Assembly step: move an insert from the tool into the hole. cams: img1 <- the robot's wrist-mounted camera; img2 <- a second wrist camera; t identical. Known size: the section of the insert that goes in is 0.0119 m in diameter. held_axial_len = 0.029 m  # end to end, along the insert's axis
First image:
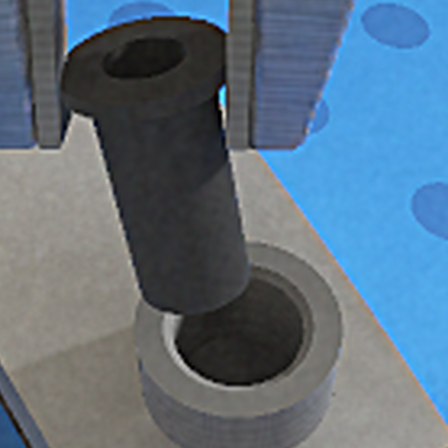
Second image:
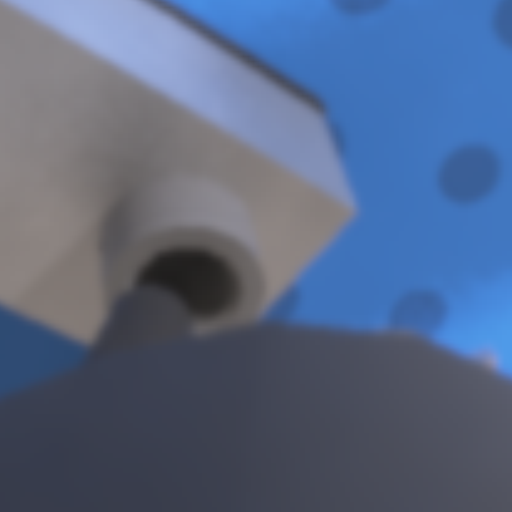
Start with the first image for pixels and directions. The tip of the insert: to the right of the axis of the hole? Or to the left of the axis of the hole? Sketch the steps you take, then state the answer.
Tip at (194, 277), hole at (238, 325)
Gap along the axis ≈ 6.7 mm
Pushed straight in, it lands at (196, 307)
Its miss has a component of 41.9 px to the left
Scale that way ≈ 9.09 px/mm
Offset = 41.9 / 9.09 = 4.6 mm
Answer: Left
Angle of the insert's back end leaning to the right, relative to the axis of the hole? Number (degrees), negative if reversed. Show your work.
Tip at (194, 277)
20 mm back along its center line: (160, 129)
If it were straight, that would be at (189, 172)
The difference has a component of 28.6 px to the left
At about 10.83 px/mm, that's 28.6 / 10.83 = 2.6 mm
Its back end leans asin(2.6 / 20) = 7° that way, so its tip points to the right
Answer: -7
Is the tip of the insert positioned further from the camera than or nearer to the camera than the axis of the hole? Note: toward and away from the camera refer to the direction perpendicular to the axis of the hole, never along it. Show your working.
The first image: tip at (194, 277), hole at (238, 325)
The second image: tip at (150, 325), hole at (184, 294)
Let g be the gap along the axis, d the offset away from the first image's camera, and s the offset to the right in the first image
s ≈ -4.6 mm
In the first image it looks 5.2 mm out along the axis: 0.48 g + 0.88 d + 0.03 s = 5.2
In the second image it looks 3.5 mm out along the axis: 0.61 g - 0.75 d - 0.26 s = 3.5
Solving: g = 6.7 mm, d = 2.4 mm
Answer: Further
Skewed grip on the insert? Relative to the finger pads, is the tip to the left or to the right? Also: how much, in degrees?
9 degrees right
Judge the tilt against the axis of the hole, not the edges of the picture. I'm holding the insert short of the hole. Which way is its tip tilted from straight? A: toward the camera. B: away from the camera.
A
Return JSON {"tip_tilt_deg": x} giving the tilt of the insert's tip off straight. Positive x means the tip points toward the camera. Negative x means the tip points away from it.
{"tip_tilt_deg": 18}
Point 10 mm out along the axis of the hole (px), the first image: (239, 281)
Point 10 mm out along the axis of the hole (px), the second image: (191, 339)
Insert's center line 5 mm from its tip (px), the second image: (143, 341)
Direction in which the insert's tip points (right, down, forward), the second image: [0.04, -0.54, 0.84]
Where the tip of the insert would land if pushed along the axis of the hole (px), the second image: (147, 295)
